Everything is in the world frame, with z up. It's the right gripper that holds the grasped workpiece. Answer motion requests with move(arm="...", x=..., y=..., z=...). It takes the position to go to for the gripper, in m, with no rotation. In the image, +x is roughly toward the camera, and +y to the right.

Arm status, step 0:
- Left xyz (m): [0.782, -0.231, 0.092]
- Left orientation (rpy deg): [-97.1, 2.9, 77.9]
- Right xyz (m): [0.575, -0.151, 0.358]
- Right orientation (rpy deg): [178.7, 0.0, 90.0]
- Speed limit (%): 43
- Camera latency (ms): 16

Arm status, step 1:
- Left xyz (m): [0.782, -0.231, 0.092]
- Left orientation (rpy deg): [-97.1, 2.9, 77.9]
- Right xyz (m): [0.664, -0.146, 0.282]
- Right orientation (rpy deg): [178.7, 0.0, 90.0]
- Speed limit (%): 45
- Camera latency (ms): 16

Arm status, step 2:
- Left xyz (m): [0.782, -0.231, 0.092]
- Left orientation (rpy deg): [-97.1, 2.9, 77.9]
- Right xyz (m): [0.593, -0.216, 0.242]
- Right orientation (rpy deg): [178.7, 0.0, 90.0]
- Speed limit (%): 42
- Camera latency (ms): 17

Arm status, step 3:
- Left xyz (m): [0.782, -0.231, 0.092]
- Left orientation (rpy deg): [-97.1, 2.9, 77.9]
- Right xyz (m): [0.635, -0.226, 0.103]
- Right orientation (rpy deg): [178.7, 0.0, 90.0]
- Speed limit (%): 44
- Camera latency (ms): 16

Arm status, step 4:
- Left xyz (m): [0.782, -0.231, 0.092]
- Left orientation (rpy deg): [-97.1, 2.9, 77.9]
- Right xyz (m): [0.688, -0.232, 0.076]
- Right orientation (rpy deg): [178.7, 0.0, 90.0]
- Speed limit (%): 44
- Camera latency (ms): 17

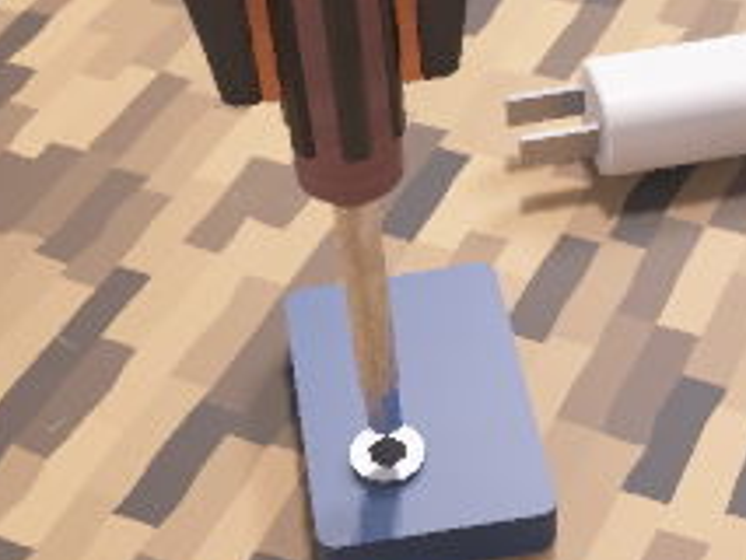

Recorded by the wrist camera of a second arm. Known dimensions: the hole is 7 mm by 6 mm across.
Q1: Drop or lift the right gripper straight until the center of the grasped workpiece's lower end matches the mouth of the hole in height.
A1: move(arm="right", x=0.688, y=-0.232, z=0.069)
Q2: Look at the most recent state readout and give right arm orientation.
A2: [178.7, 0.0, 90.0]
